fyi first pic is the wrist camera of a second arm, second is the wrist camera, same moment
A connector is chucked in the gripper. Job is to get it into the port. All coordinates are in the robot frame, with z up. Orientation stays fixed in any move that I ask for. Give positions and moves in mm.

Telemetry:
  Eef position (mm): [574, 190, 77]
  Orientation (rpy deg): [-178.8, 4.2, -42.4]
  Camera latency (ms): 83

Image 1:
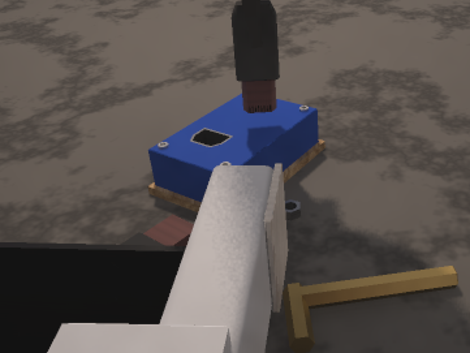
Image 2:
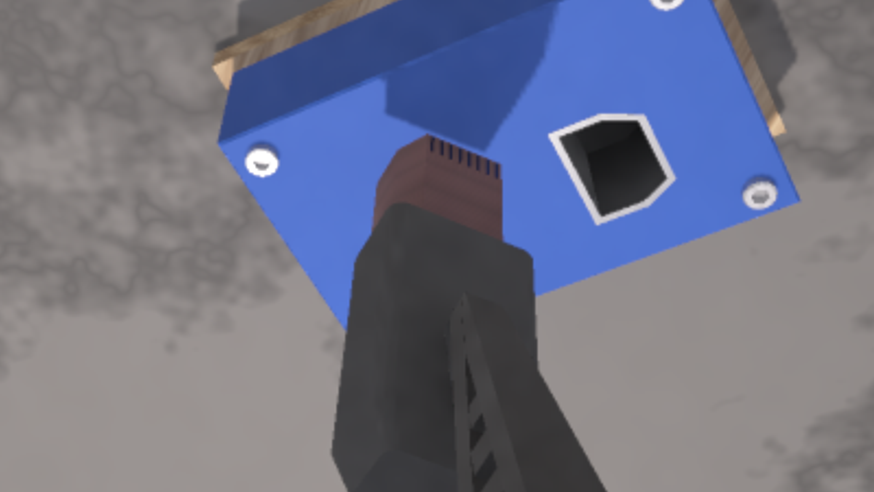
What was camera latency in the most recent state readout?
83 ms

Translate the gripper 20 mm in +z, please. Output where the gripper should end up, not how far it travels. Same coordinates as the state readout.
[574, 190, 97]
